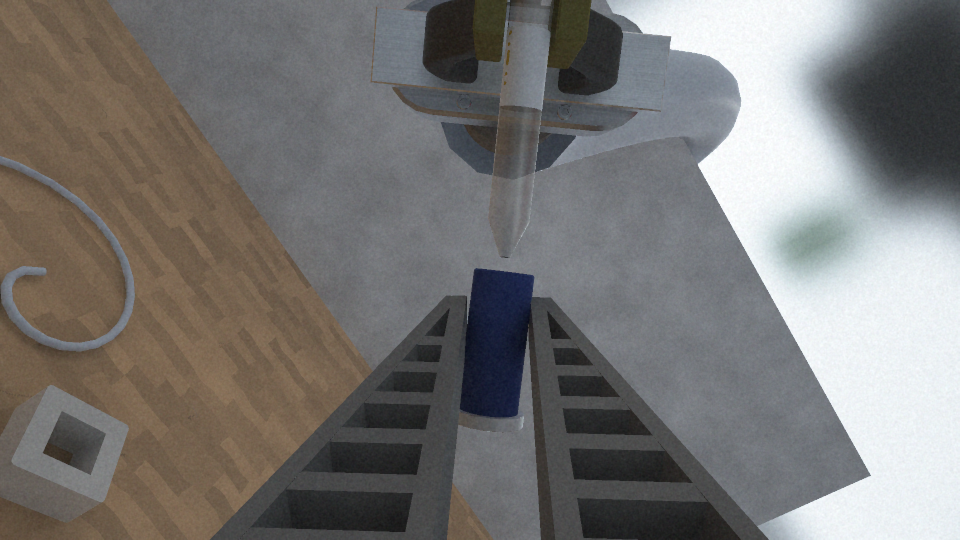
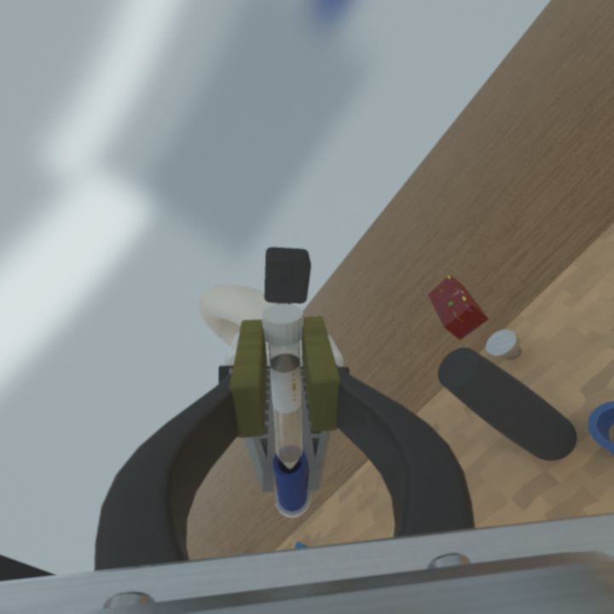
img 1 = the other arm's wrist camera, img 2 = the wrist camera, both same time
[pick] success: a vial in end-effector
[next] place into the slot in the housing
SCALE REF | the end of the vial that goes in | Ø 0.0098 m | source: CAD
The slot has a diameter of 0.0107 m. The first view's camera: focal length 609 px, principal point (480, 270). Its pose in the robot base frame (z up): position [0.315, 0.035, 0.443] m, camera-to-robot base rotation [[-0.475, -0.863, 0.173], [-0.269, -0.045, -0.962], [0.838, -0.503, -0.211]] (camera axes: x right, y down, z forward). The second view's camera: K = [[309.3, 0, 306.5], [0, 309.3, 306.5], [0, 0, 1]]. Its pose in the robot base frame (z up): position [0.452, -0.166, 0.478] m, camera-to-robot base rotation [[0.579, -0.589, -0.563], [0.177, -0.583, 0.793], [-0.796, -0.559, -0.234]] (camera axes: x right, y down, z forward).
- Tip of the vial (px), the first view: (504, 257)
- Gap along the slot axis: 3.5 mm
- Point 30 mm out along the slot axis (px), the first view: (520, 143)

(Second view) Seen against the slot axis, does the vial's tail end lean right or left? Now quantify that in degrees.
Right, 1°

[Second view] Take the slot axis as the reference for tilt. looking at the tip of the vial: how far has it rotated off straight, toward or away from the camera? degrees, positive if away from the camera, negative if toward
-8°

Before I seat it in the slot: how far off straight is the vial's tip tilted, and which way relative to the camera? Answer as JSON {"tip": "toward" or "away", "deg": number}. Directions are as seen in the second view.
{"tip": "toward", "deg": 8}
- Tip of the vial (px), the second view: (290, 465)
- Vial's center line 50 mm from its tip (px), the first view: (527, 40)
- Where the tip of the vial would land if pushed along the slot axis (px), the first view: (502, 271)
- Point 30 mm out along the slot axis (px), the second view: (285, 418)
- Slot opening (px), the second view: (289, 460)
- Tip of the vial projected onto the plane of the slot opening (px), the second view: (290, 470)
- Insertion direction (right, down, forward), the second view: [0.01, 0.81, 0.59]
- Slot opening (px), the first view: (504, 271)

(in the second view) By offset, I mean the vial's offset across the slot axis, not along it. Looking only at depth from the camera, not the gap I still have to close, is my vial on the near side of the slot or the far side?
It's on the near side.
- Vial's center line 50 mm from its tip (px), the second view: (285, 367)

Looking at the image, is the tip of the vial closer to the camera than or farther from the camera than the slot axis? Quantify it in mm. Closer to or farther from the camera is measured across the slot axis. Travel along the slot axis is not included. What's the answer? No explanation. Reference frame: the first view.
Farther, 4.0 mm

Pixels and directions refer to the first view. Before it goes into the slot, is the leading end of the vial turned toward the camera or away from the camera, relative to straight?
away
